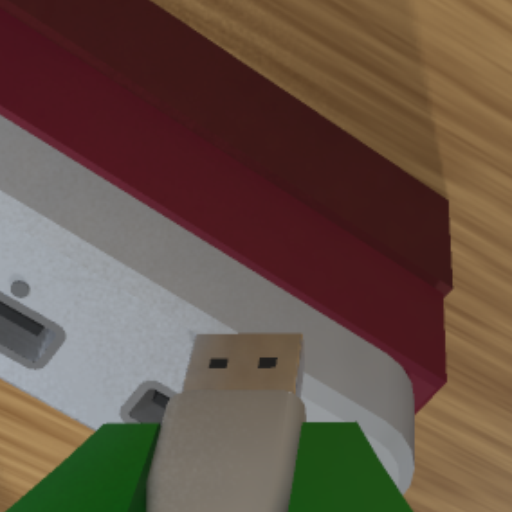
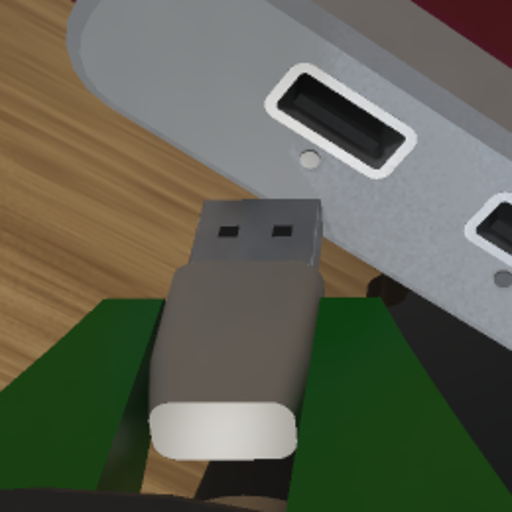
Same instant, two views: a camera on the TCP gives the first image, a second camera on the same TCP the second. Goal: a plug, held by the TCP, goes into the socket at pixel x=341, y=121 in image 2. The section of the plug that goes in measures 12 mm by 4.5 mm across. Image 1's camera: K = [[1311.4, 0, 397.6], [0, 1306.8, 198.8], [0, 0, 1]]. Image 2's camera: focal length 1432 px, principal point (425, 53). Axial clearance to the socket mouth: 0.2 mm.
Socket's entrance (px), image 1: (185, 427)
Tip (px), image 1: (250, 348)
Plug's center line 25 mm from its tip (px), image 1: (221, 503)
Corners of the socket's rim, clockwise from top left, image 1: (150, 386), (242, 439), (218, 466), (127, 414)
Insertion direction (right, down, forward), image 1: [0.01, -0.49, 0.87]
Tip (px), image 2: (263, 215)
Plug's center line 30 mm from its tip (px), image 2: (224, 426)
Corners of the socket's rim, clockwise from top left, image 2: (303, 70), (408, 137), (377, 171), (273, 106)
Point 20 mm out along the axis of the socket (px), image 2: (325, 246)
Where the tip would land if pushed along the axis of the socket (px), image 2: (264, 214)
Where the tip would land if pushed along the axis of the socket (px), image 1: (250, 347)
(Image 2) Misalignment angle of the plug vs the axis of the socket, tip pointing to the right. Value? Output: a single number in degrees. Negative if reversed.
0
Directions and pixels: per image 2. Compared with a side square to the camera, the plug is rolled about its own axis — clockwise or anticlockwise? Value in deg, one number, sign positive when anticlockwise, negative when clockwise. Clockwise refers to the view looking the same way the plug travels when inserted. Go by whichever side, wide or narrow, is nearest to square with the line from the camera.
13
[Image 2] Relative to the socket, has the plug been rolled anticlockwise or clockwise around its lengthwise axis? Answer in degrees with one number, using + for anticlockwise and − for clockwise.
38
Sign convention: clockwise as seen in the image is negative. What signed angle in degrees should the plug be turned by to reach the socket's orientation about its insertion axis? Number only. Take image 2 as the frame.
-38
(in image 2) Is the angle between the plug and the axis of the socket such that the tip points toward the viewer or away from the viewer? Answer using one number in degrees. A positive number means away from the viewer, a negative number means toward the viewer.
0
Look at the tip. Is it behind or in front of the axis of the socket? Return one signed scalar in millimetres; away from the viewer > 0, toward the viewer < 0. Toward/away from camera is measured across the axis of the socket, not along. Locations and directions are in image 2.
12.6
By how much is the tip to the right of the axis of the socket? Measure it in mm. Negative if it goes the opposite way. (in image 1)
5.4
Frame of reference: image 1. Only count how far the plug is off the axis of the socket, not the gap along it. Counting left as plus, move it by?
5.4 mm
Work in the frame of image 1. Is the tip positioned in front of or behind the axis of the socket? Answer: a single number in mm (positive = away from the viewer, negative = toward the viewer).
-12.9
